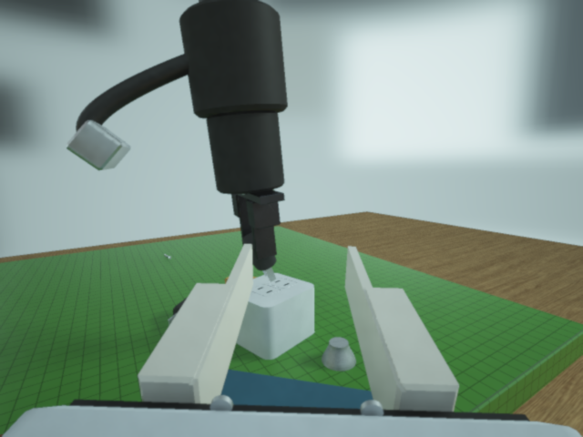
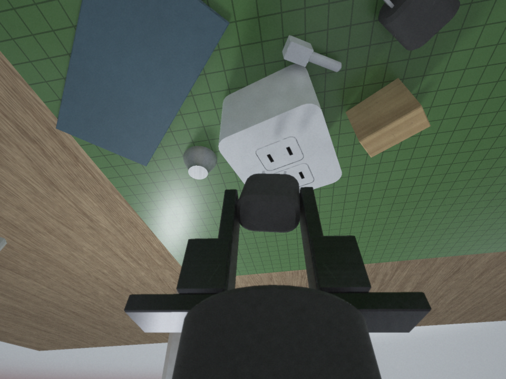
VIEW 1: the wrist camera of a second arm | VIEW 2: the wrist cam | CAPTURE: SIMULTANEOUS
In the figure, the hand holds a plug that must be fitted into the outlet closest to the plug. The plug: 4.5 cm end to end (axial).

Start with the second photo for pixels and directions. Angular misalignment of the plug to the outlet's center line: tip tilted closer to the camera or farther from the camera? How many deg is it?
23° farther
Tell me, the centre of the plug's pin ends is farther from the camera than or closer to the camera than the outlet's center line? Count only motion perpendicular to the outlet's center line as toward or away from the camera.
farther
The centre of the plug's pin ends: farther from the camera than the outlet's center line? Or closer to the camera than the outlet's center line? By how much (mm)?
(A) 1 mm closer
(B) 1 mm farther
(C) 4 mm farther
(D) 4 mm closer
C
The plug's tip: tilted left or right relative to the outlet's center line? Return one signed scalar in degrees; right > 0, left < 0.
6
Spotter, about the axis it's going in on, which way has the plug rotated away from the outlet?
Clockwise
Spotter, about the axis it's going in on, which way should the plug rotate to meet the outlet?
Counterclockwise
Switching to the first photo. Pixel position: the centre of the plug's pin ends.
(270, 277)
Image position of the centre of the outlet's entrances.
(264, 289)
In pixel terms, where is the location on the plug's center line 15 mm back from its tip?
(265, 265)
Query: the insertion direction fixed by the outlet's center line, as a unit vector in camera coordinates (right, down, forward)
[0.02, 0.99, 0.17]
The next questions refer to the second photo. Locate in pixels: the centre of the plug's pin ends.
(274, 175)
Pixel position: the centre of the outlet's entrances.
(279, 154)
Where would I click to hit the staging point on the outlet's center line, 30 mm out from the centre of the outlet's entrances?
(285, 191)
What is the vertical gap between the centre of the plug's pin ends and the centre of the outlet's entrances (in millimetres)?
13
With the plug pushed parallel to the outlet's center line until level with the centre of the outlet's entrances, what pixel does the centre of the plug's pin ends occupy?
(272, 160)
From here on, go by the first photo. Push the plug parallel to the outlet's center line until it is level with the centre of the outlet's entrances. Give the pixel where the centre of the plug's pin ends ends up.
(271, 290)
